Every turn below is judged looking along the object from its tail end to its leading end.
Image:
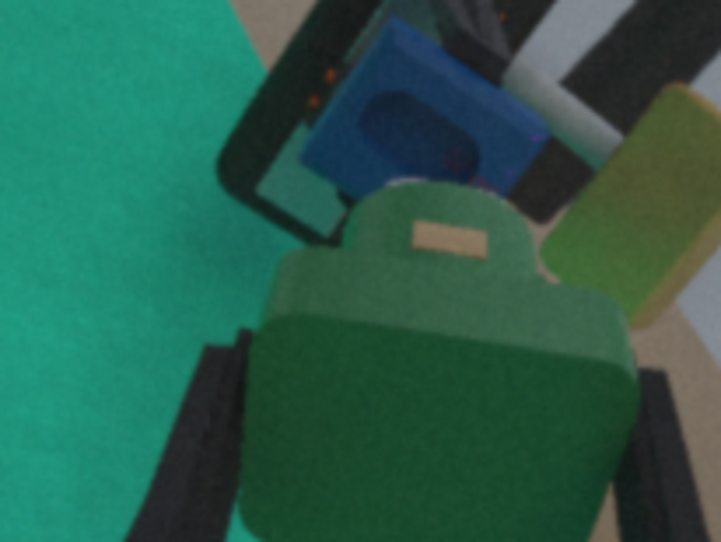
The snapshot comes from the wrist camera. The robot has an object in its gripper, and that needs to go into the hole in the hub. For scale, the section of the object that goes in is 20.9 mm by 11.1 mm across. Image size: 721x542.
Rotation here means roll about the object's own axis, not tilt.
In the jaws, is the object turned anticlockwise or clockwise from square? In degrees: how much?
Clockwise, 7°
